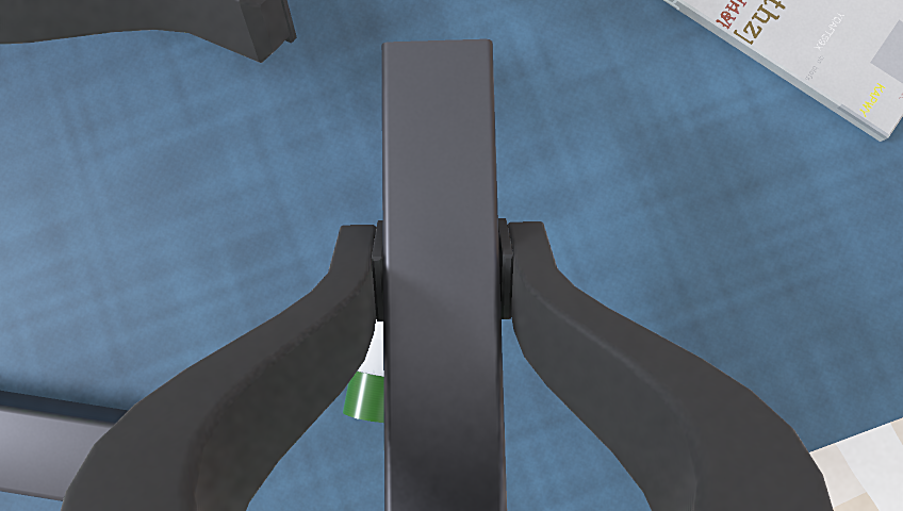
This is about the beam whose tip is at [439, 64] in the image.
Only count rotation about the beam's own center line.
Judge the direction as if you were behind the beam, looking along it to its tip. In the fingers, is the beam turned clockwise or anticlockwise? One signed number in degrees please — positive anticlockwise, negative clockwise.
2.0
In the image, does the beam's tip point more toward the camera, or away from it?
Away
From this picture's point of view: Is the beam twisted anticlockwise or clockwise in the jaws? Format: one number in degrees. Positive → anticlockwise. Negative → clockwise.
2.0
